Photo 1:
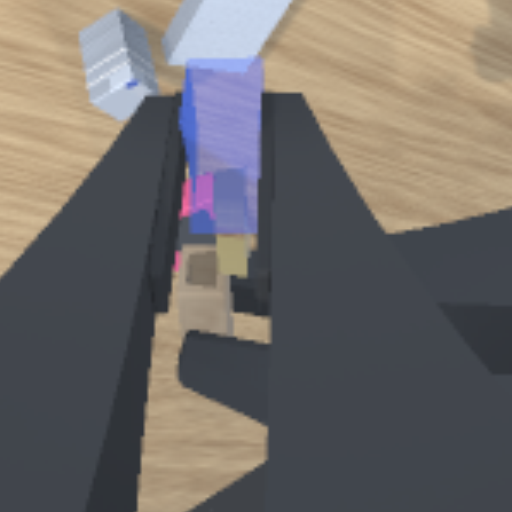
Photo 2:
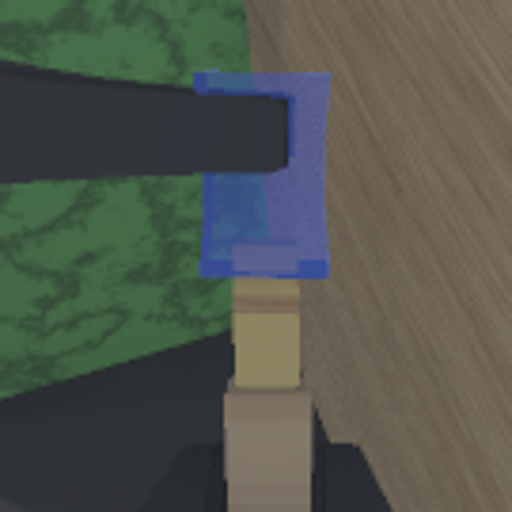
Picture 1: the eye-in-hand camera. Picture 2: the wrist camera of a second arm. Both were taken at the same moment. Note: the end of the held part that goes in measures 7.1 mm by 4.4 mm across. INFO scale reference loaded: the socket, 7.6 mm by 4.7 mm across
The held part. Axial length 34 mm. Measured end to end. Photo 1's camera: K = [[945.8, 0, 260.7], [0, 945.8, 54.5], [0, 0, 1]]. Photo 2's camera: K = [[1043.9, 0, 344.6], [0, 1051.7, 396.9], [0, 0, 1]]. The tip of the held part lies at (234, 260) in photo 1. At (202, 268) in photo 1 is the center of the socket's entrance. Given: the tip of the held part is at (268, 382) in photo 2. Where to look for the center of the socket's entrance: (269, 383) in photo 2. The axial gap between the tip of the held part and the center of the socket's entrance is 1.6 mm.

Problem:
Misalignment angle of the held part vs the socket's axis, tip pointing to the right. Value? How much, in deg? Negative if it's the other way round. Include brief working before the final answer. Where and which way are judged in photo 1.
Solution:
Tip at (234, 260)
30 mm back along its center line: (224, 109)
If it were straight, that would be at (224, 110)
The difference has a component of 0.2 px to the right
At about 7.41 px/mm, that's 0.2 / 7.41 = 0.0 mm
Its back end leans asin(0.0 / 30) = 0° that way
So: 0
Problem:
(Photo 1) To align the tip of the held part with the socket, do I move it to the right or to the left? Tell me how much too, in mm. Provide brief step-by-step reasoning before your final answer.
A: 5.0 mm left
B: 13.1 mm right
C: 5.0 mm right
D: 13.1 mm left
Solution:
Tip at (234, 260), socket at (202, 268)
Gap along the axis ≈ 1.6 mm
Pushed straight in, it lands at (234, 267)
Its miss has a component of 32.1 px to the right
Scale that way ≈ 6.47 px/mm
Offset = 32.1 / 6.47 = 5.0 mm
So: A
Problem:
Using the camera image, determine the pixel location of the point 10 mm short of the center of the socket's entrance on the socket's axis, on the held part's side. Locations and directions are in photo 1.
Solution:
(198, 223)
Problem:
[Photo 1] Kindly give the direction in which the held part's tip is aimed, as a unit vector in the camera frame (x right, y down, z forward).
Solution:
[0.03, 0.81, 0.59]
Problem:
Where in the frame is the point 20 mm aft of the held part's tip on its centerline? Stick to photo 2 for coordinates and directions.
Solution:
(266, 204)
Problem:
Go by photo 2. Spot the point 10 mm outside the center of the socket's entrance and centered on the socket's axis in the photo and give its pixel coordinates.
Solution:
(267, 300)
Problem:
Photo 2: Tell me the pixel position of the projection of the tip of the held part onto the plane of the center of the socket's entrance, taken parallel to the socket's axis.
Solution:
(268, 396)
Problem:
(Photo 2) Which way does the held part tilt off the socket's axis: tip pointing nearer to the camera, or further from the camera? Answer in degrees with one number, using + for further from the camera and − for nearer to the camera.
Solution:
0
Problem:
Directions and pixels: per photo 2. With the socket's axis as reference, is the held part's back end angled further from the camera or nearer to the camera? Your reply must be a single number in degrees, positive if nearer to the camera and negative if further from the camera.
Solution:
0
